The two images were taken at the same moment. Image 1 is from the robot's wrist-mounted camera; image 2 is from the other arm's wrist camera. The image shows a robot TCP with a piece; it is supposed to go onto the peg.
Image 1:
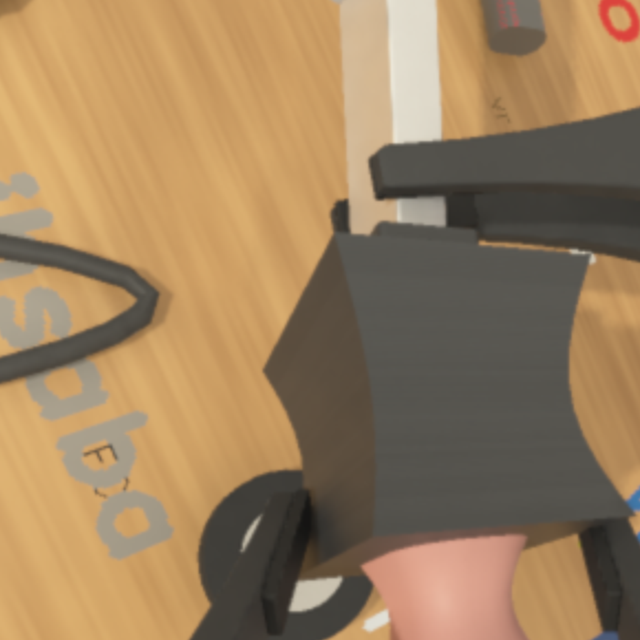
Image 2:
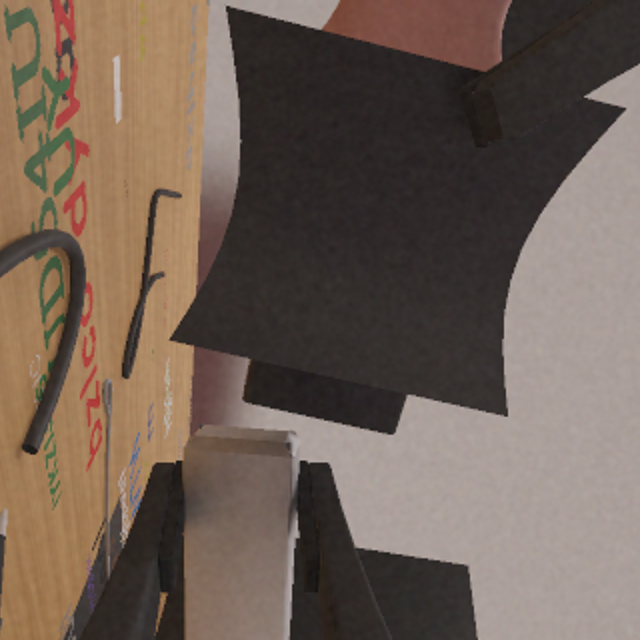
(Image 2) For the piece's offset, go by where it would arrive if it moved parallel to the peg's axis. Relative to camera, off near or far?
Far

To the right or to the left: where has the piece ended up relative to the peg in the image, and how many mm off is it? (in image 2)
To the right, 12.9 mm

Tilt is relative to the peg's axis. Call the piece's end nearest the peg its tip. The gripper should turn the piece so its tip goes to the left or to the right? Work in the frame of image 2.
So the tip goes to the right.

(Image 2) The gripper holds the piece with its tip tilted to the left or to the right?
The tip is tilted to the left.

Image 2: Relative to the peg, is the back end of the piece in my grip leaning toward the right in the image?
Yes
